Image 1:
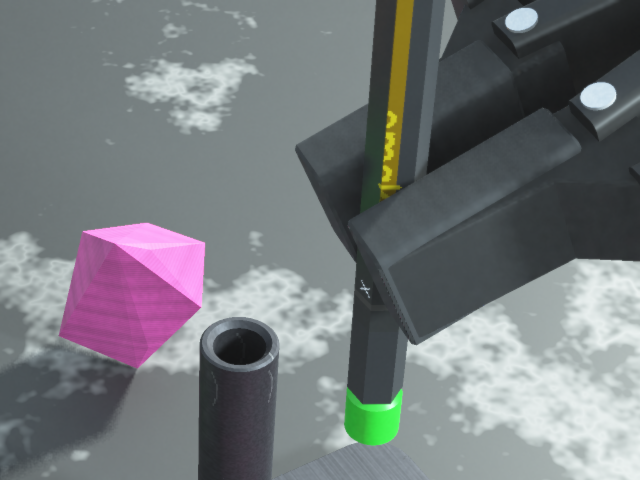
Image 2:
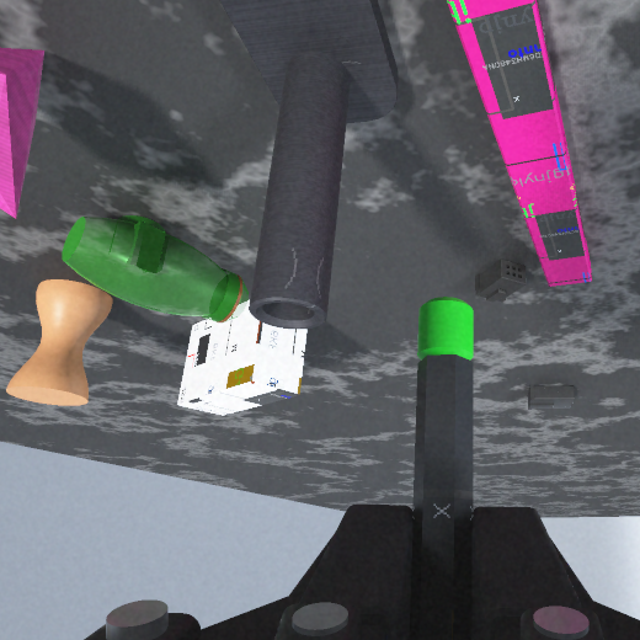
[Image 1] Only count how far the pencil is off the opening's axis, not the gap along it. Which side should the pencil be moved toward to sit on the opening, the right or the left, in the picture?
left
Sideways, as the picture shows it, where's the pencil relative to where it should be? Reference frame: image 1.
Too far right
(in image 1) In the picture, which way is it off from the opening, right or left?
right
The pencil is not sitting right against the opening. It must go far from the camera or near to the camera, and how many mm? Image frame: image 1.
Far from the camera, by 20.1 mm.
